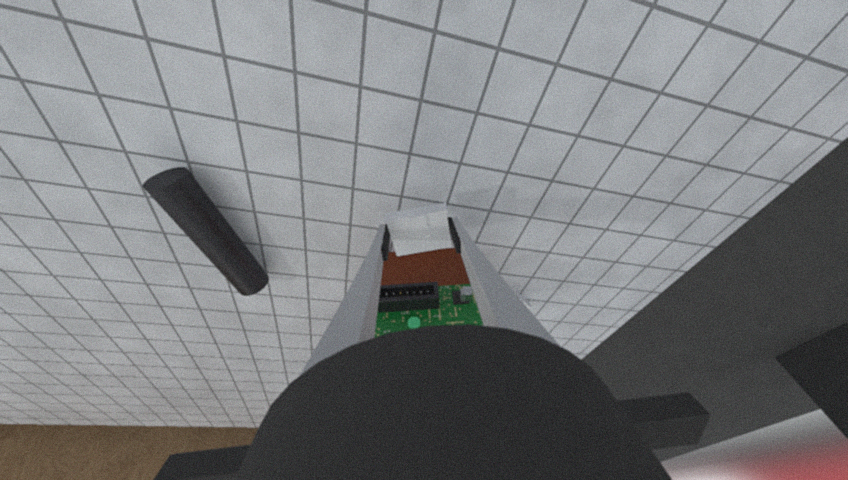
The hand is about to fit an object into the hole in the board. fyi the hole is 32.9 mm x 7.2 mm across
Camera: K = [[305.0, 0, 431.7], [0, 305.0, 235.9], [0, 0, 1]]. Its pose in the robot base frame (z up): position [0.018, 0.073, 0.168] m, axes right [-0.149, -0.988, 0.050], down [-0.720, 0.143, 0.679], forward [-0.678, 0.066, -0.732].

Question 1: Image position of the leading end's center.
(423, 248)
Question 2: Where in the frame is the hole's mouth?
(407, 291)
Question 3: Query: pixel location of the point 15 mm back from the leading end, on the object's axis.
(419, 228)
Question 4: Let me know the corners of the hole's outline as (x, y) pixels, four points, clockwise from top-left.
(380, 288), (433, 284), (434, 294), (379, 297)
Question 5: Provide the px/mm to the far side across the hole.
1.3
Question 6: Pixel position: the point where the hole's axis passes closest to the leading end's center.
(403, 267)
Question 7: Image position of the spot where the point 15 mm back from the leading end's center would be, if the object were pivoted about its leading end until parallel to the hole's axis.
(422, 229)
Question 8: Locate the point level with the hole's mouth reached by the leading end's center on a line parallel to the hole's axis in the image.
(426, 271)
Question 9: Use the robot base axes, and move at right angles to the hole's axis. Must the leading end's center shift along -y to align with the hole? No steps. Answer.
No
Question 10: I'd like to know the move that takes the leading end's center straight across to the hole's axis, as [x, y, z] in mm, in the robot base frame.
[1.3, 11.9, 14.3]
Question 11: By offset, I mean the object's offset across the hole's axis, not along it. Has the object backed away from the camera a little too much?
Yes
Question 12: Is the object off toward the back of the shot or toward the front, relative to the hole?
Toward the back
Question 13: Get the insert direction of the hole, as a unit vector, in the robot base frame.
[-0.99, 0.11, 0.00]
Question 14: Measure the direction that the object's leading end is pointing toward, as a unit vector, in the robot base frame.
[-1.00, 0.00, 0.06]
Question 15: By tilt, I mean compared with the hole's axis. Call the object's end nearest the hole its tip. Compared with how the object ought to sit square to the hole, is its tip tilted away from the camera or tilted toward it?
Toward it
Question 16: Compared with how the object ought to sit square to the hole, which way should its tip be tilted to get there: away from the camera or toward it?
Away from the camera
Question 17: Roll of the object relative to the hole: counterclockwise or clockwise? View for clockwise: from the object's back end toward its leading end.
Counterclockwise
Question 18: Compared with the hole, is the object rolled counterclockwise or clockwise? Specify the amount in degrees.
3° counterclockwise
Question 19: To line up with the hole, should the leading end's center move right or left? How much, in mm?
13.2 mm left
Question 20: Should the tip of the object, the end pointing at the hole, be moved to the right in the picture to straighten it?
No
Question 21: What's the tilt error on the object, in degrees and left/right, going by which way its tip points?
6° right
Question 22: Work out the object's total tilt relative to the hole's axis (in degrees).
7
